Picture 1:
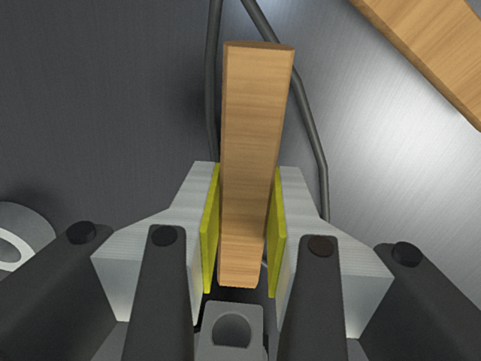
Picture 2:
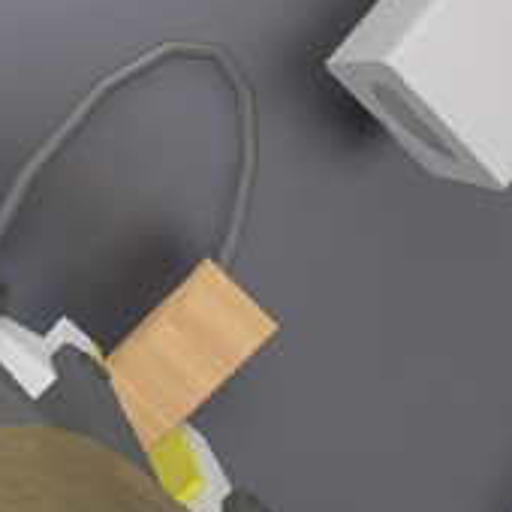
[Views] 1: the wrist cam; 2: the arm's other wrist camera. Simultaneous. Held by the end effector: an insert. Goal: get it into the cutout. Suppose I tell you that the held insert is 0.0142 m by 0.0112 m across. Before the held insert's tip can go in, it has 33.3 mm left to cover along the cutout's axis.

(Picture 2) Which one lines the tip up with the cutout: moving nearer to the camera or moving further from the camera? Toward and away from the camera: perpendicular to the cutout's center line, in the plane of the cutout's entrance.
nearer
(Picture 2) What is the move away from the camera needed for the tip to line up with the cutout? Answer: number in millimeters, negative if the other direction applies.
-2.2
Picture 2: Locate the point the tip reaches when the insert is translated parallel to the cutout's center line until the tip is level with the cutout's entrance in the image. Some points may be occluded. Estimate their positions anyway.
[397, 117]
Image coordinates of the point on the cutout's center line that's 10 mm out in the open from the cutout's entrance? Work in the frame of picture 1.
[232, 319]
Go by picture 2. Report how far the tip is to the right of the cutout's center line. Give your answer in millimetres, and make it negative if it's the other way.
-2.0
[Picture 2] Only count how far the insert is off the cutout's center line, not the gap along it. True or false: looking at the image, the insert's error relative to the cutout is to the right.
False
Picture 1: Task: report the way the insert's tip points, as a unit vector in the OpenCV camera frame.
[-0.06, 0.83, 0.55]
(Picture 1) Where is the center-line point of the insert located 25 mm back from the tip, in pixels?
[242, 221]
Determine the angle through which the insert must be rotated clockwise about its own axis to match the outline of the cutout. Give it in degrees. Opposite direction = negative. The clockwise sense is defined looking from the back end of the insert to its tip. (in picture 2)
1.3
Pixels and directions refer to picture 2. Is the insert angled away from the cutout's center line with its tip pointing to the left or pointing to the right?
right
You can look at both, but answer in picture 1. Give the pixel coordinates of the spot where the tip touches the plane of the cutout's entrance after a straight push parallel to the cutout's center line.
[235, 325]
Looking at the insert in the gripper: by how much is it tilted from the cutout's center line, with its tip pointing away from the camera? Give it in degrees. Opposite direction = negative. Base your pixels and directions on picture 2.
-1.6
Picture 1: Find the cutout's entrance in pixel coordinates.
[231, 331]
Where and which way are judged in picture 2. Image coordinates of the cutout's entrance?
[410, 123]
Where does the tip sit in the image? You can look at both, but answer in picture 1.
[237, 276]
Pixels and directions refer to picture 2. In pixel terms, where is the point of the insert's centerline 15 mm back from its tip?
[167, 367]
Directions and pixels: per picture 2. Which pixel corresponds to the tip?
[243, 292]
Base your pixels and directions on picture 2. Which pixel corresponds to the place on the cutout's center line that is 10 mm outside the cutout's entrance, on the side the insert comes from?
[365, 177]
